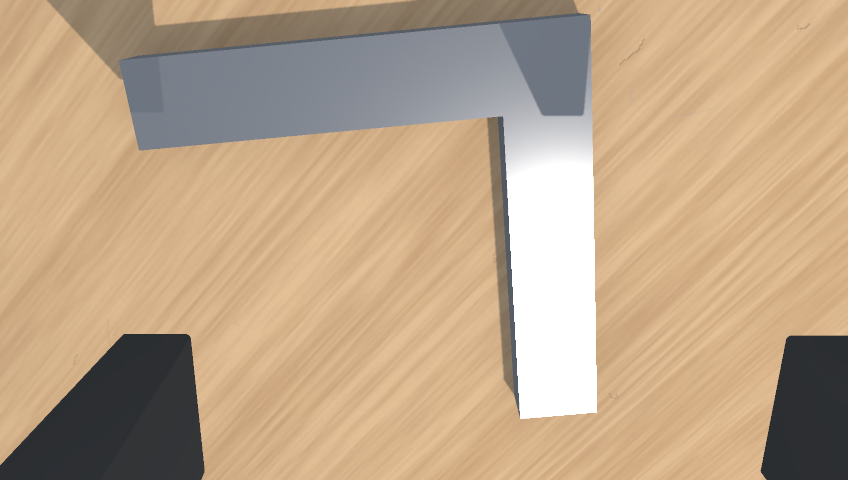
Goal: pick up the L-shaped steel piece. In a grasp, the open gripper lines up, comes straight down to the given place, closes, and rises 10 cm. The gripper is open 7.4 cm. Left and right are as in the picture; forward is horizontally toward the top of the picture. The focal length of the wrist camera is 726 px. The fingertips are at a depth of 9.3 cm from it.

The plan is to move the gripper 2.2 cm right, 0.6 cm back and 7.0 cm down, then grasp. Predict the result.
The fingers miss it, and close on air.

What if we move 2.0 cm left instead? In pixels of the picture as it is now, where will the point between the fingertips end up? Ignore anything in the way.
(332, 408)

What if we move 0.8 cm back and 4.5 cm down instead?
(463, 316)

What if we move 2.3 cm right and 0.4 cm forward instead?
(669, 380)
